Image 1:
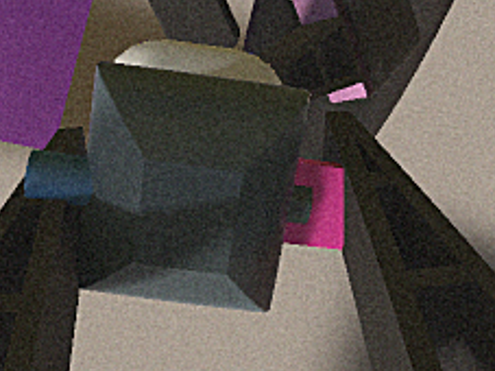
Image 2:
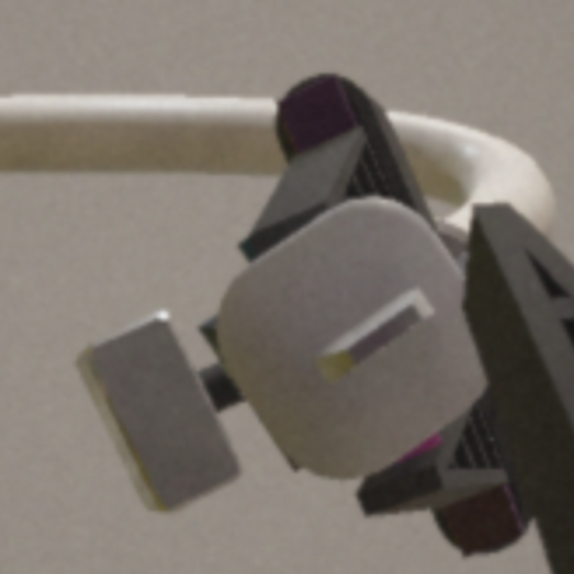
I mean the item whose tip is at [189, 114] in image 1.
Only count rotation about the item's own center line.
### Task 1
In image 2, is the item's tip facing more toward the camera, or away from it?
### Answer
Toward

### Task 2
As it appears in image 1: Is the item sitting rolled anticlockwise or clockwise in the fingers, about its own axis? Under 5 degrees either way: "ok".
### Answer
Clockwise

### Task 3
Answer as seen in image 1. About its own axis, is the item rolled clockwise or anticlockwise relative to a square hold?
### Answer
Clockwise

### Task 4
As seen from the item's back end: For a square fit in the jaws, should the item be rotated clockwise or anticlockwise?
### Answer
Anticlockwise

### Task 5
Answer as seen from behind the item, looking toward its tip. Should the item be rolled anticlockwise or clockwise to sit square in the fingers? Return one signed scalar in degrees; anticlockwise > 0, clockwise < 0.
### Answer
11
